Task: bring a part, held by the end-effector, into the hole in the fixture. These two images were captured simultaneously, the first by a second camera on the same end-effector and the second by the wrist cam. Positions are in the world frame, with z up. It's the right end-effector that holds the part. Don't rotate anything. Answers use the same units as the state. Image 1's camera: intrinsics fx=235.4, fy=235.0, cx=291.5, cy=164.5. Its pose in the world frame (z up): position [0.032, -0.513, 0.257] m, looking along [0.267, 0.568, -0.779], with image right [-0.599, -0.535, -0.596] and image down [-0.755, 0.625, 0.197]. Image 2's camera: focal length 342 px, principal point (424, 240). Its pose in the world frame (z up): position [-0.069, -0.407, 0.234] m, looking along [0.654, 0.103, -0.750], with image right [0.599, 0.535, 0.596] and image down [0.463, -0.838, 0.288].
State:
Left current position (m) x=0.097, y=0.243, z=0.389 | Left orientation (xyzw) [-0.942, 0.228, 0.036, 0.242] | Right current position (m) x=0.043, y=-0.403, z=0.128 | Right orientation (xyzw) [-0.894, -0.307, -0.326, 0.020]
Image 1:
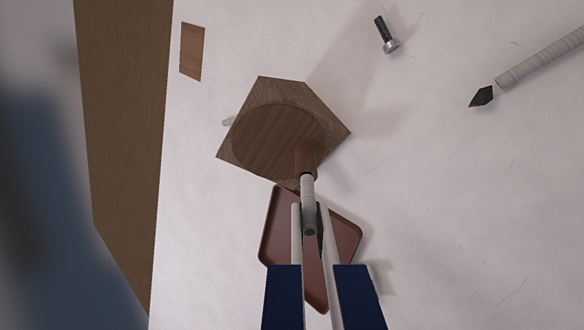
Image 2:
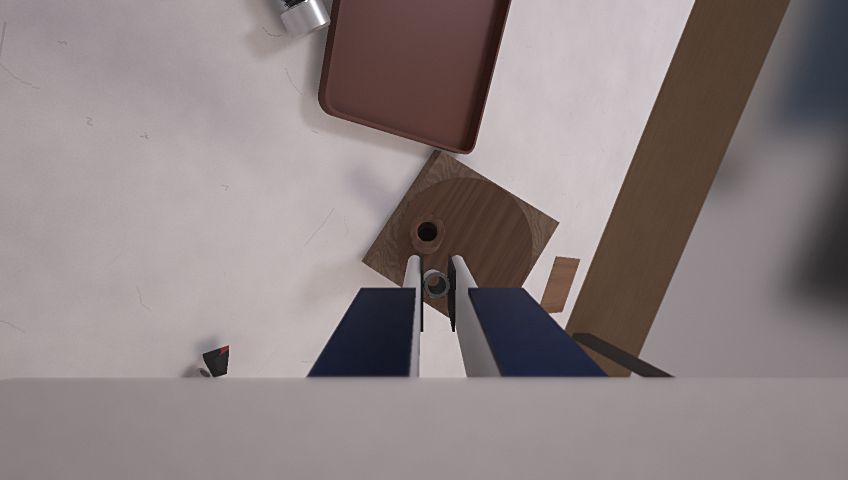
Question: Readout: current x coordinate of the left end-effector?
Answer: 0.097 m
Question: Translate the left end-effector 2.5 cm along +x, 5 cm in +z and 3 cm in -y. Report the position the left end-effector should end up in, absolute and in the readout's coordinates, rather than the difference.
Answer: x=0.122, y=0.213, z=0.439
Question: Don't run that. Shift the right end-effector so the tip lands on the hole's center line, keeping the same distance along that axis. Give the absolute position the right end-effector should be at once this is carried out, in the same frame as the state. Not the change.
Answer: x=0.030, y=-0.377, z=0.115
